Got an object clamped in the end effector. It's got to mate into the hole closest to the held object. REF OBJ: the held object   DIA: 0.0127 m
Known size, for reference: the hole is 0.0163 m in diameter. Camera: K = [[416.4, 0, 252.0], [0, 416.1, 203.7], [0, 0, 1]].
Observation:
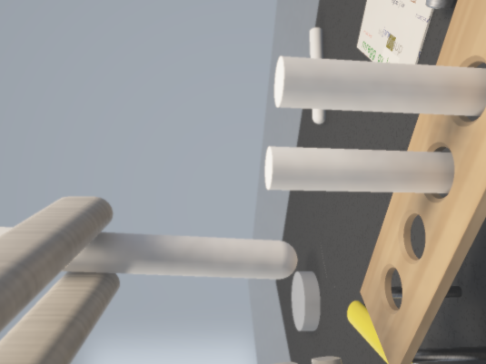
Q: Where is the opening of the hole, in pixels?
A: (411, 236)

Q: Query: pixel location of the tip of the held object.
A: (296, 260)

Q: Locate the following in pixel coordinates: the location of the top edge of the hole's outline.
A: (410, 213)

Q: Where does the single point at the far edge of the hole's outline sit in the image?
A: (400, 237)

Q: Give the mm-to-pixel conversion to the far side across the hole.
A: 1.4

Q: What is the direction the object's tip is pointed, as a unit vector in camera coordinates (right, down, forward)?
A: [0.99, 0.06, 0.13]

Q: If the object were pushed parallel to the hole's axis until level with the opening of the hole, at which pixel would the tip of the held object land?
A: (411, 260)

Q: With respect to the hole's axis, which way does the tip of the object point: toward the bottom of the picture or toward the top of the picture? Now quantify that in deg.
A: 2° down

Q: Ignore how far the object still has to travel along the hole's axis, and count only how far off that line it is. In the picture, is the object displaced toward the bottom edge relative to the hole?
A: Yes
